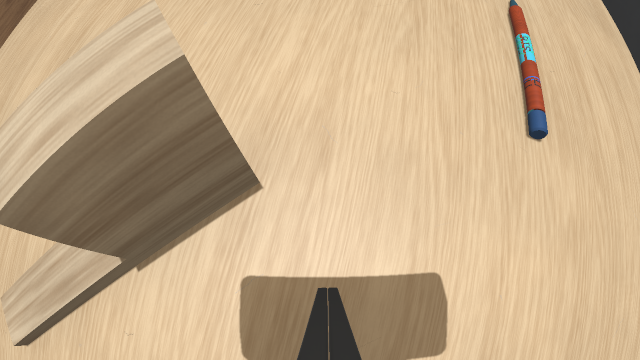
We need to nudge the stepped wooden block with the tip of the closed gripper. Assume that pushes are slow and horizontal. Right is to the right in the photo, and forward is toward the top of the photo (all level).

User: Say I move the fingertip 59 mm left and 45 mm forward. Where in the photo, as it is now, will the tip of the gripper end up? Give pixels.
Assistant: (182, 173)

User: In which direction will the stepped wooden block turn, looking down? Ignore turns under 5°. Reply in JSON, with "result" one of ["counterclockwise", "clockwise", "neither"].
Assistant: {"result": "counterclockwise"}
